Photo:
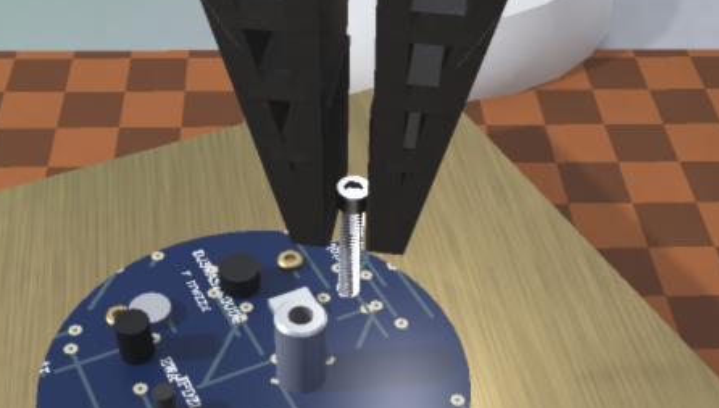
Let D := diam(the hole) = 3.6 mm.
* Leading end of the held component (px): (348, 291)
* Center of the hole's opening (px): (300, 315)
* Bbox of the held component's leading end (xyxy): [337, 283, 358, 299]
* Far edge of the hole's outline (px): (301, 305)
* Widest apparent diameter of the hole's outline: 26 px
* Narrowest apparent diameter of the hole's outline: 19 px
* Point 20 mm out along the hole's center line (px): (299, 202)
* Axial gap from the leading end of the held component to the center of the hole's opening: 1.1 mm
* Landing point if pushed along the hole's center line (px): (347, 296)

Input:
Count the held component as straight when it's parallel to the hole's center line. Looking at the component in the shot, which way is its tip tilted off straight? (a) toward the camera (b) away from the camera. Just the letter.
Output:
b

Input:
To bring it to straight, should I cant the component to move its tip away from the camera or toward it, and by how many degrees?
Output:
Tip toward the camera, 2°

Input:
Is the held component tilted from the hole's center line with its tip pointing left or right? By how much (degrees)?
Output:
1° left

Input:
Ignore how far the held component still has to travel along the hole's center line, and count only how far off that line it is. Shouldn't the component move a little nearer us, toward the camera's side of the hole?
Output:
Yes

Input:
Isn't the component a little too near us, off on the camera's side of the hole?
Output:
No
